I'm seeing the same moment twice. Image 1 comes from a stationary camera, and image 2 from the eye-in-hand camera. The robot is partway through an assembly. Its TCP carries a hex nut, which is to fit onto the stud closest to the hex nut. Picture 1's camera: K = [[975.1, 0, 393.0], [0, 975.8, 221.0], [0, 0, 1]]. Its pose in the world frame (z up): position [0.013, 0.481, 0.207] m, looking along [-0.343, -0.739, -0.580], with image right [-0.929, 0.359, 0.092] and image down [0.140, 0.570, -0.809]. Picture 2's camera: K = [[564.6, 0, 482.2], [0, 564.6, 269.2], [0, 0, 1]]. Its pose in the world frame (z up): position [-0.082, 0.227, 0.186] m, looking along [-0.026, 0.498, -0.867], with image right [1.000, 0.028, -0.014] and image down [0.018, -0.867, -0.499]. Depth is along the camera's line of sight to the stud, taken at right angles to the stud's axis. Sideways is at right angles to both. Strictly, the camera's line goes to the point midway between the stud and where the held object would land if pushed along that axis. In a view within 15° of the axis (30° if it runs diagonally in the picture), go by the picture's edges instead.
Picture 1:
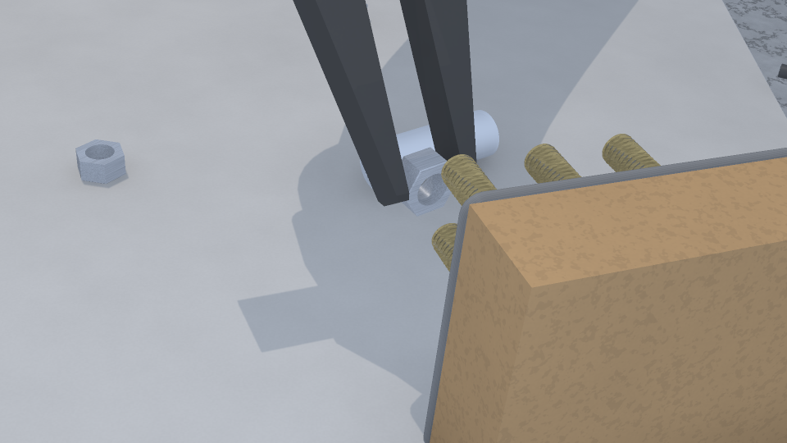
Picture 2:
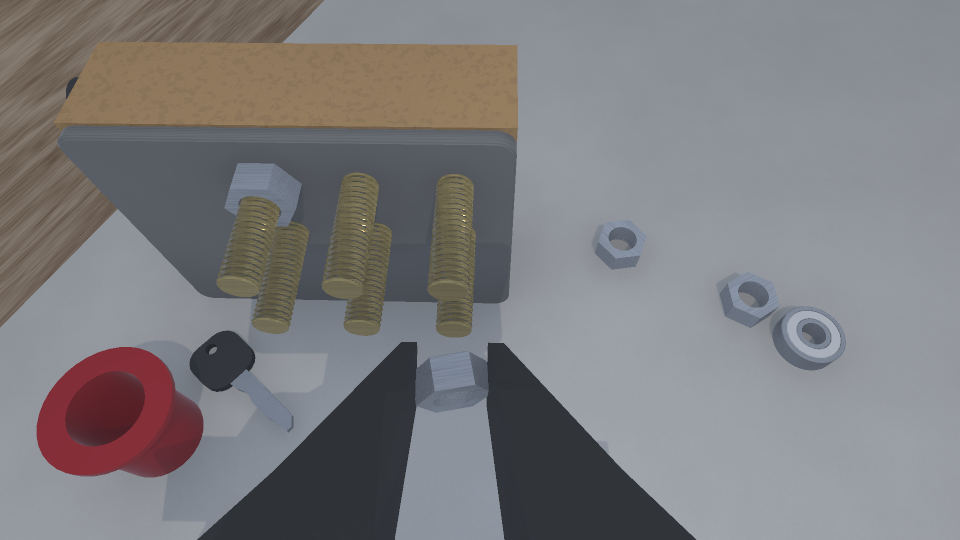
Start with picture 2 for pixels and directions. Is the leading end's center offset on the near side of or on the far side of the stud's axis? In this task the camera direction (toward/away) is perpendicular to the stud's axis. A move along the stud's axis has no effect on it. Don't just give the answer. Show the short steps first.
Picture 2: leading end at (449, 365), stud at (453, 331)
Picture 1: leading end at (432, 189), stud at (447, 236)
Let g be the gap along the axis, d the offset away from picture 2's camera, and s the offset to the right in picture 2
s ≈ -0.6 mm
In picture 2 it looks 8.5 mm out along the axis: 0.92 g + 0.4 d = 8.5
In picture 1 it looks 13.3 mm out along the axis: 0.7 g - 0.62 d + 0.34 s = 13.3
Solving: g = 12.5 mm, d = -7.6 mm
Answer: Near side
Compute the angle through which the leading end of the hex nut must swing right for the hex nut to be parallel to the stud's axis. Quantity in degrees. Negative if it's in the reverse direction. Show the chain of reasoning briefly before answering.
Leading end at (449, 365)
10 mm back along its center line: (455, 405)
If it were straight, that would be at (446, 406)
The difference has a component of 9.3 px right
At about 4.25 px/mm, that's 9.3 / 4.25 = 2.2 mm
Its tail end leans asin(2.2 / 10) = 13° that way, so its leading end points left
Answer: 13
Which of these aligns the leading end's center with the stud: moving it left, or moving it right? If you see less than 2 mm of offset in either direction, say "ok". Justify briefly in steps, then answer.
Leading end at (449, 365), stud at (453, 331)
Gap along the axis ≈ 12.6 mm
Pushed straight on, it lands at (451, 319)
Its miss has a component of 2.5 px left
Scale that way ≈ 3.83 px/mm
Offset = 2.5 / 3.83 = 0.7 mm
Answer: ok
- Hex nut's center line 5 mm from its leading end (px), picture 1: (422, 180)
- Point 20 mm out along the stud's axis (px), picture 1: (419, 196)
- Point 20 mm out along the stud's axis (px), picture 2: (449, 404)
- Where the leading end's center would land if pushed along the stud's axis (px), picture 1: (450, 214)
